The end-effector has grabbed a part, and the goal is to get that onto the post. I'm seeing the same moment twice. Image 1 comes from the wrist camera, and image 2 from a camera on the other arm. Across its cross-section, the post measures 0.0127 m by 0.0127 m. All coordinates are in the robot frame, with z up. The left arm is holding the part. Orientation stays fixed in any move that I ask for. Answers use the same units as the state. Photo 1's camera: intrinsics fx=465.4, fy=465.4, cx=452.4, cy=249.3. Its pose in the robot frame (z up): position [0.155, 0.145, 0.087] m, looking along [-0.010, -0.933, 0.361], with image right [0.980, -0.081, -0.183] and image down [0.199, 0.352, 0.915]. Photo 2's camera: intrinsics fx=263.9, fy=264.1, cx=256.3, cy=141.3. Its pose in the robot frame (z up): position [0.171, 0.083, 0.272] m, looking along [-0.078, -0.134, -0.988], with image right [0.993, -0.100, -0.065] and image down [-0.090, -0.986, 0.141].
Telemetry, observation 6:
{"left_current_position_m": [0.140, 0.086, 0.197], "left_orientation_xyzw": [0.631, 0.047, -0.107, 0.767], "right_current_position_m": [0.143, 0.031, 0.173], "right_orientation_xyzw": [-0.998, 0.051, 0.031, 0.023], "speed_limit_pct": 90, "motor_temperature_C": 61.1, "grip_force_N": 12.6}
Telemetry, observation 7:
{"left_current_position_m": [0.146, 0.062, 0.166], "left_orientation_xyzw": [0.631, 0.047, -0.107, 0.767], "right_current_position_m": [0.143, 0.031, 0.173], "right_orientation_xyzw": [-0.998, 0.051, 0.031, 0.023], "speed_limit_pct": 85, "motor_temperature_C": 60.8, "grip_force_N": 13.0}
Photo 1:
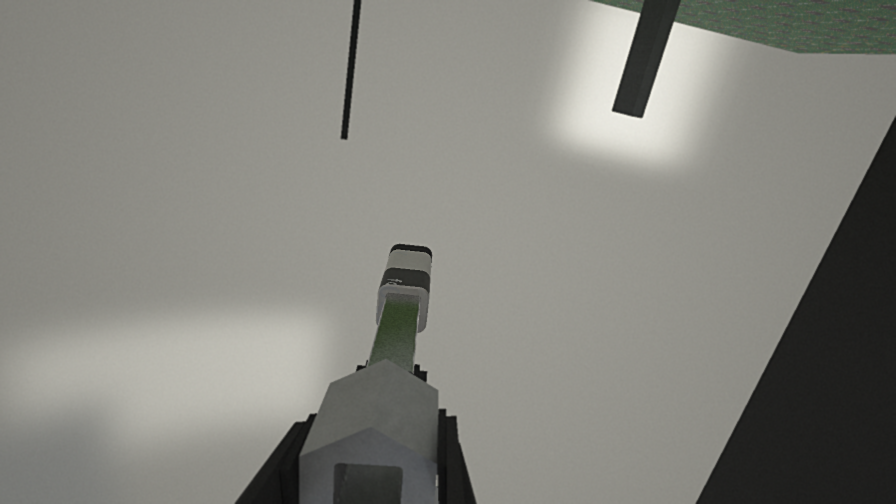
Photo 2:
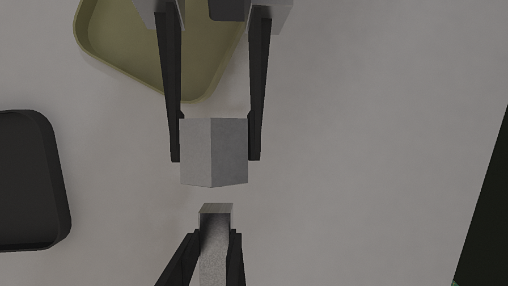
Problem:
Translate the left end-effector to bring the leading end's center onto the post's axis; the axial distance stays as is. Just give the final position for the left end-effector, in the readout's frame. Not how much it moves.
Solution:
[0.146, 0.062, 0.167]
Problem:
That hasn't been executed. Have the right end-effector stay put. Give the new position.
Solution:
[0.143, 0.031, 0.173]
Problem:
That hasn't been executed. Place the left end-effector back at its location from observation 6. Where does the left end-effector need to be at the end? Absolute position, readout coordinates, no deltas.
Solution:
[0.140, 0.086, 0.197]
